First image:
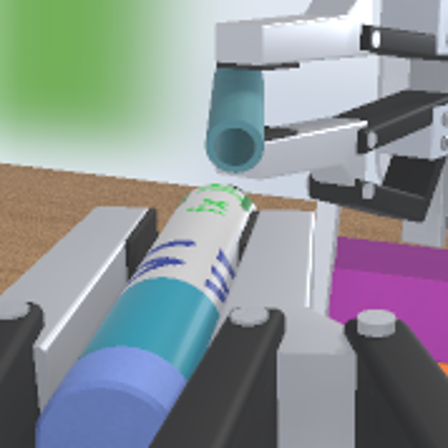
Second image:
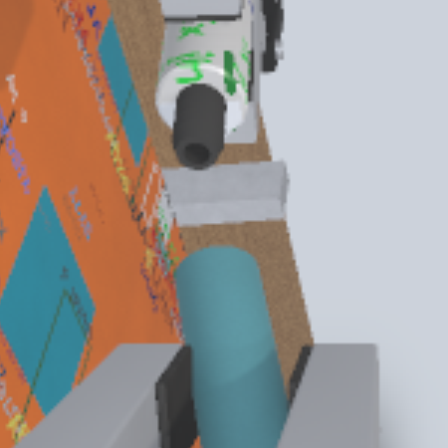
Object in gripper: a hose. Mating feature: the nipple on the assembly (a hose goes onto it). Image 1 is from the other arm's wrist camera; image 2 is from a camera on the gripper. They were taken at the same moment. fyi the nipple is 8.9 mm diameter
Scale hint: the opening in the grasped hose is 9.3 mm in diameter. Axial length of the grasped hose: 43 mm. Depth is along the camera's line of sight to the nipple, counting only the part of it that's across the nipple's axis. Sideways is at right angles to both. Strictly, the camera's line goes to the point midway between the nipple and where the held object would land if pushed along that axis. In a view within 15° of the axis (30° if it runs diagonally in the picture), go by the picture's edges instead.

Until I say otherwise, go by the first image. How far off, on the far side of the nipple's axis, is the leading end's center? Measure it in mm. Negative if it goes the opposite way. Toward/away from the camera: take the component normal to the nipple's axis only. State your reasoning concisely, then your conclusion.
The first image: leading end at (234, 147), nipple at (230, 201)
The second image: leading end at (216, 274), nipple at (196, 153)
Let g be the gap along the axis, d the offset away from the first image's camera, and s the offset to the right in the first image
s ≈ -4.5 mm
In the first image it looks 11.5 mm out along the axis: 0.33 g - 0.94 d - 0.03 s = 11.5
In the second image it looks 17.9 mm out along the axis: 0.6 g + 0.53 d - 0.6 s = 17.9
Solving: g = 27.5 mm, d = -2.4 mm
Final answer: -2.4
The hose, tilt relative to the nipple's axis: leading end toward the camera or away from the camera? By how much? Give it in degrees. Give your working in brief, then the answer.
Leading end at (234, 147)
30 mm back along its center line: (237, 98)
If it were straight, that would be at (251, 118)
The difference has a component of 11.0 px toward the camera
At about 3.86 px/mm, that's 11.0 / 3.86 = 2.8 mm
Its rear end leans asin(2.8 / 30) = 5° that way, so its leading end points away from the camera
Final answer: 5° away
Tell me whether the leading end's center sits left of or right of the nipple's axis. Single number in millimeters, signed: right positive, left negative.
-4.5
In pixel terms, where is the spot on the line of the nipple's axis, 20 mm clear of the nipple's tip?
(243, 174)
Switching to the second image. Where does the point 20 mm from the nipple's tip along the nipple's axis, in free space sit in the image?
(189, 230)
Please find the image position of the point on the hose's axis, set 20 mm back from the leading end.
(235, 374)
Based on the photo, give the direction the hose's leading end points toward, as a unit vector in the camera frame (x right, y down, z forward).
[-0.24, -0.79, 0.56]
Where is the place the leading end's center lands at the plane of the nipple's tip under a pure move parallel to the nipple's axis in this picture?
(224, 166)
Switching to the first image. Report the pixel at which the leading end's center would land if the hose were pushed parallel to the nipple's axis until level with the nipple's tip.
(214, 180)
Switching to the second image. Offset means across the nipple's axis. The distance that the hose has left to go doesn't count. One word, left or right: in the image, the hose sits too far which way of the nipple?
right
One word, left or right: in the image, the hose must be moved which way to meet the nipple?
left
